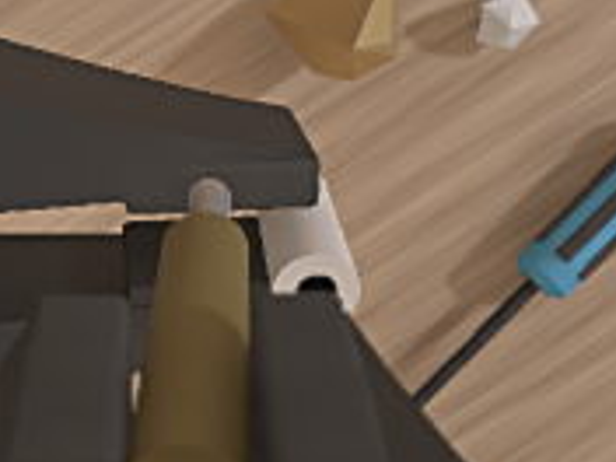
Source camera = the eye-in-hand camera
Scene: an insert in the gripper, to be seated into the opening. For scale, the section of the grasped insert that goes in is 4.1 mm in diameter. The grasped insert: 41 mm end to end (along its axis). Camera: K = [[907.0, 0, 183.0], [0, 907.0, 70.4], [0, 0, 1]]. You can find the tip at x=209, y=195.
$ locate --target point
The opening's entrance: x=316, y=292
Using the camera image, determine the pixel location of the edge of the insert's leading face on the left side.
x=190, y=198

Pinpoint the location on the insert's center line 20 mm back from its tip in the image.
x=200, y=303

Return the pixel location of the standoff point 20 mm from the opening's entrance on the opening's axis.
x=351, y=420

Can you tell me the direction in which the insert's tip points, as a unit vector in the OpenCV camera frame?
[0.06, -0.31, 0.95]

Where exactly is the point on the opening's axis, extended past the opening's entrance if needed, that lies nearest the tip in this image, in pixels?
x=318, y=299

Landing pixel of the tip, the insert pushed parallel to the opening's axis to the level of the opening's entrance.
x=208, y=190

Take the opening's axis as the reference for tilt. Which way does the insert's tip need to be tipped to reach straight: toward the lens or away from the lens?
Toward the lens, by 2°.

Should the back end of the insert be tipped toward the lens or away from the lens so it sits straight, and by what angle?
Away from the lens, 2°

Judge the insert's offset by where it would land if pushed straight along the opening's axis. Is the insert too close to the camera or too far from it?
Too close

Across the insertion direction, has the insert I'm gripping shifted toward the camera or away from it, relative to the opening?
It has shifted toward the camera.

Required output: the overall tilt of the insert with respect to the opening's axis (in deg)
5
